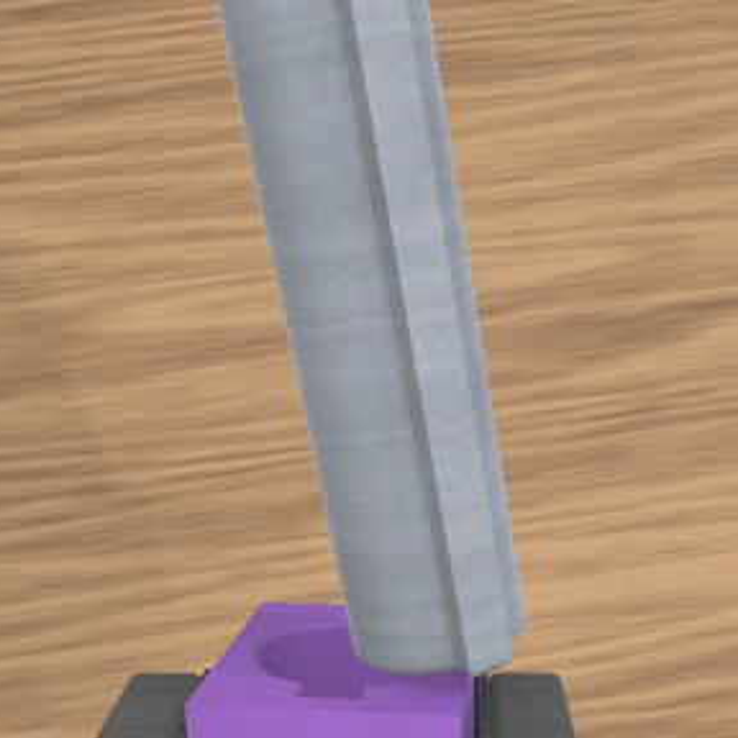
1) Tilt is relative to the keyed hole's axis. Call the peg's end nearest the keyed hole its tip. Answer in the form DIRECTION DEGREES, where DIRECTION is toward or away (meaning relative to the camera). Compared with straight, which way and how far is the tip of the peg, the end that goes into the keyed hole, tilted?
away 2
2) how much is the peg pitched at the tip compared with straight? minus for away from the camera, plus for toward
-2°
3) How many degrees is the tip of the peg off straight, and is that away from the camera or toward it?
2°, away from the camera
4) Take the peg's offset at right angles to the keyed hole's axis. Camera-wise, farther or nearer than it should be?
Nearer
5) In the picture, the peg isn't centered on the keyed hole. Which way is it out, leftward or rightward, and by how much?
Rightward, 11 mm
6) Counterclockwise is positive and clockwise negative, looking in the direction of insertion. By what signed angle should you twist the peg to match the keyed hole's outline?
-30°
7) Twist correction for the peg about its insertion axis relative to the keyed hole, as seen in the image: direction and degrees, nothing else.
clockwise 30°
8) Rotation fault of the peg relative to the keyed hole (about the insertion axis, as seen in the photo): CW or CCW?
CCW
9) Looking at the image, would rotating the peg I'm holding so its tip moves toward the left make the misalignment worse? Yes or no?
No
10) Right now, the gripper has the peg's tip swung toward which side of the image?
Right
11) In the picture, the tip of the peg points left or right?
right
